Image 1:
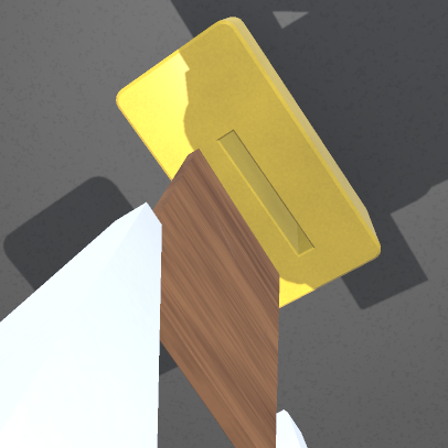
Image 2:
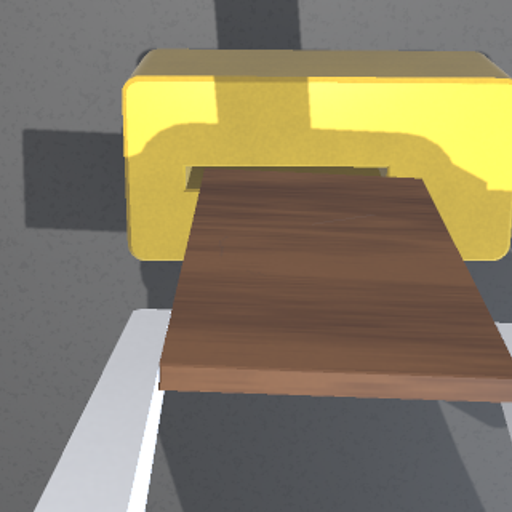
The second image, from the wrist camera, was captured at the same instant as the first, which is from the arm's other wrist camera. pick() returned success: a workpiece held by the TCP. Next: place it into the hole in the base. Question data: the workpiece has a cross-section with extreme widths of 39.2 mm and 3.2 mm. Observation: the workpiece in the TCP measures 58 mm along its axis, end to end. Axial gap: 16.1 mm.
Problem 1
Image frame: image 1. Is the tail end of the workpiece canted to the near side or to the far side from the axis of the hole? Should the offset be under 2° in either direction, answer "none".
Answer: none

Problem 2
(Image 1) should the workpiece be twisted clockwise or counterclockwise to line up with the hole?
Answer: counterclockwise

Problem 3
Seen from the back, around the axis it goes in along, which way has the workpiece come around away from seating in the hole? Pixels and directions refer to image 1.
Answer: Clockwise
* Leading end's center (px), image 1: (234, 215)
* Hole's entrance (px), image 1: (266, 195)
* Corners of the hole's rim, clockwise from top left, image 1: (218, 140), (233, 131), (313, 247), (298, 255)
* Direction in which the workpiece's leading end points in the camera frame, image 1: [0.13, -0.26, 0.96]
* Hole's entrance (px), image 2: (286, 178)
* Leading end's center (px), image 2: (313, 181)
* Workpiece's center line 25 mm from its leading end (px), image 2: (321, 244)
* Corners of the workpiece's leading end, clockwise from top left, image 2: (204, 167), (421, 177), (420, 194), (204, 184)
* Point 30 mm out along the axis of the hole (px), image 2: (289, 246)
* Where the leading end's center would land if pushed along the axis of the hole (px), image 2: (309, 151)
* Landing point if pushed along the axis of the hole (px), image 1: (240, 192)

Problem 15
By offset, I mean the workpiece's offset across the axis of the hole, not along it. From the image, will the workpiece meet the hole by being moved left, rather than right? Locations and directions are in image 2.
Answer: Yes

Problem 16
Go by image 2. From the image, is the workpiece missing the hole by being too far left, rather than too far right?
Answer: No
